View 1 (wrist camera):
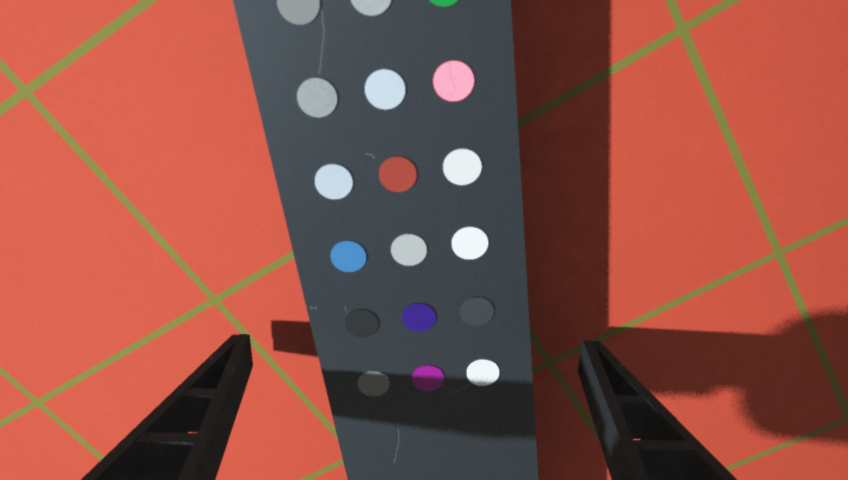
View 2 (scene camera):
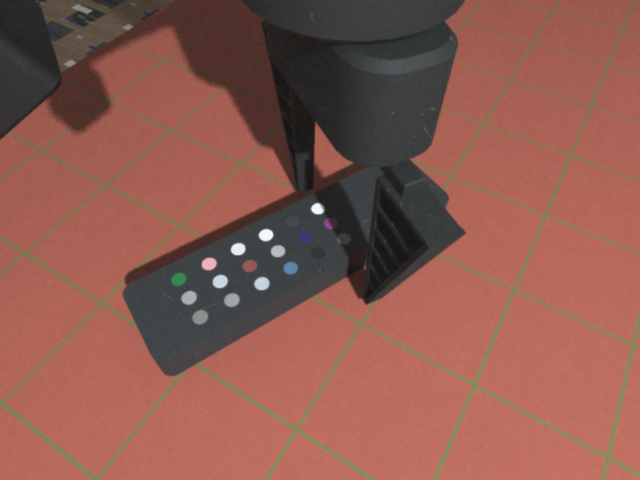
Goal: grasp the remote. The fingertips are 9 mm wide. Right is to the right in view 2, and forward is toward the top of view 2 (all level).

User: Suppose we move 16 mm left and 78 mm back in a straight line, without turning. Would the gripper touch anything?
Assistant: Yes.
